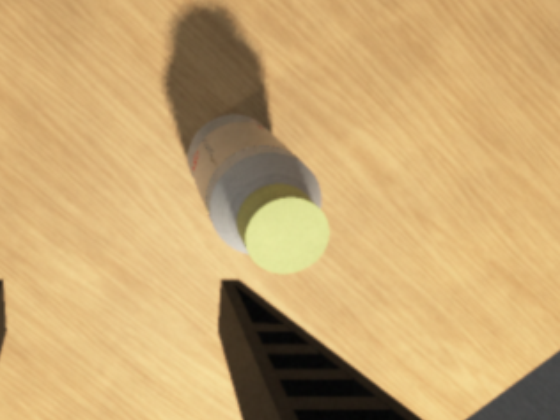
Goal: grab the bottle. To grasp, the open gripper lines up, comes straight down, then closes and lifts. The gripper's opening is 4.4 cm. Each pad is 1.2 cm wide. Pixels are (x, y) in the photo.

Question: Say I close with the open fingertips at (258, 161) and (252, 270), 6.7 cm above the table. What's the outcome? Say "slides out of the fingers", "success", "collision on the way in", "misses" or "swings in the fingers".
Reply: success
